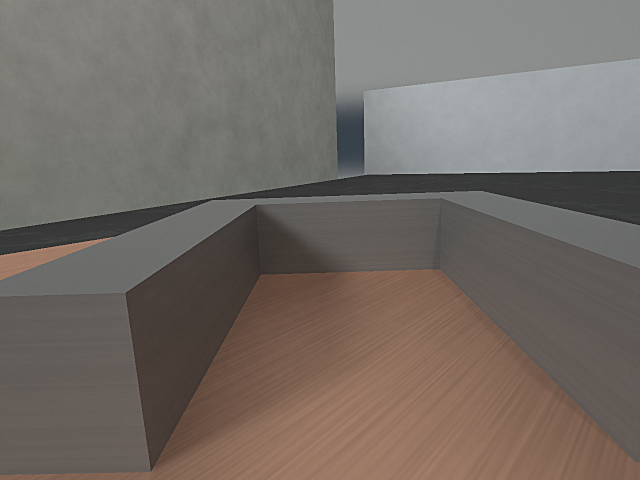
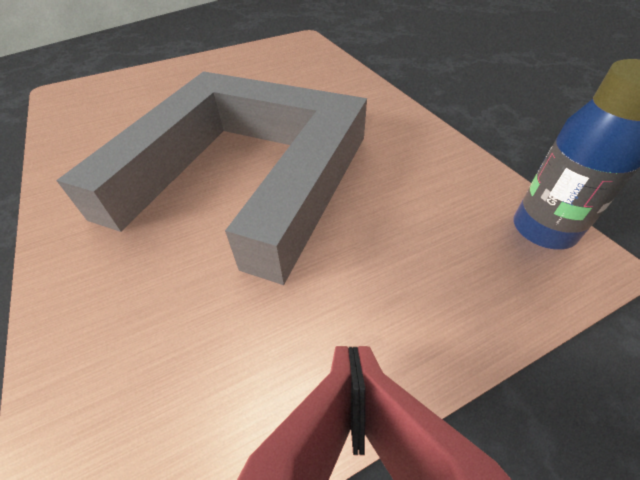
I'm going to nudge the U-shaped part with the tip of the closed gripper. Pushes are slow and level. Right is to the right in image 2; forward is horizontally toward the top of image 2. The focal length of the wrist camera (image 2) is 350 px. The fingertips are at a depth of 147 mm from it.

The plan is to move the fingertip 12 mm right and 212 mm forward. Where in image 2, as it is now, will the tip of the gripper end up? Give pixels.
[351, 110]

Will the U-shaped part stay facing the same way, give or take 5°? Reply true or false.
false
